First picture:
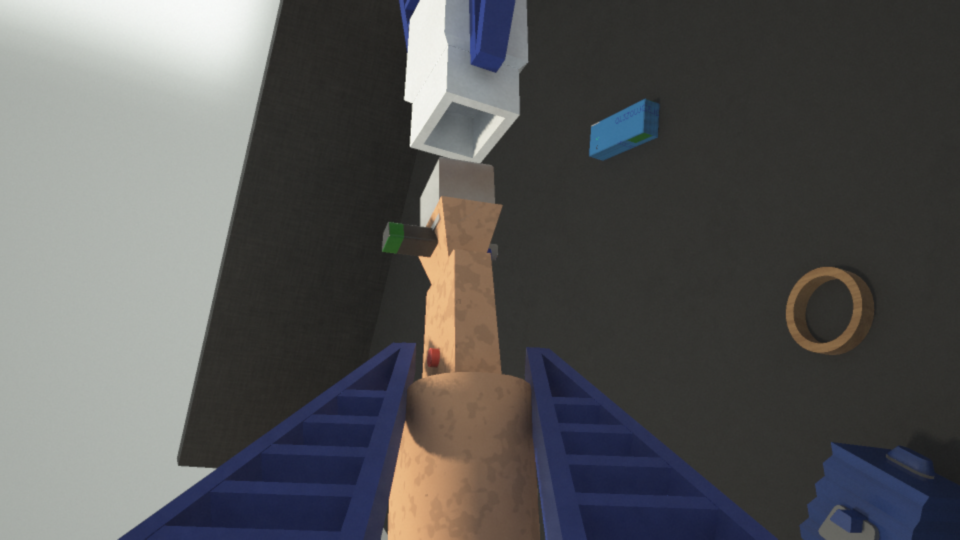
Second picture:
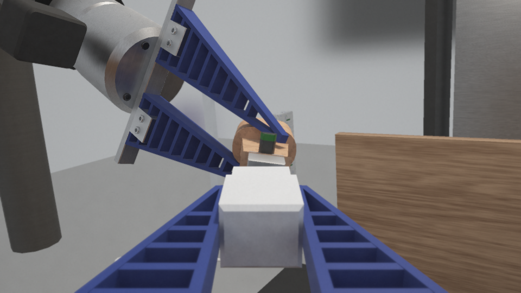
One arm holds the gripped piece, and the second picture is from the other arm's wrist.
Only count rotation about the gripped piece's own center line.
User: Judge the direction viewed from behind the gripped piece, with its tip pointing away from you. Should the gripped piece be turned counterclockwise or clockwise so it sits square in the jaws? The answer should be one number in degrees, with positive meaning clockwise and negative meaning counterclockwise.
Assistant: -17
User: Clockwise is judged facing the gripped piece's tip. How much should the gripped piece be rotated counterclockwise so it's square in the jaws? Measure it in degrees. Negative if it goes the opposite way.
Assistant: -17
